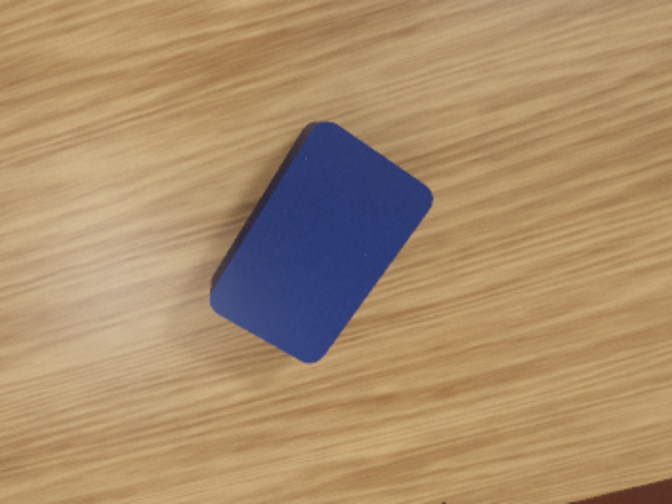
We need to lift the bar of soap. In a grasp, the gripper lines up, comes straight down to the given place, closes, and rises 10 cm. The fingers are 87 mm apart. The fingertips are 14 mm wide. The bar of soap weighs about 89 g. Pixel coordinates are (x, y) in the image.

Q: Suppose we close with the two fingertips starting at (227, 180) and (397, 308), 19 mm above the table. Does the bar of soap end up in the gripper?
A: Yes
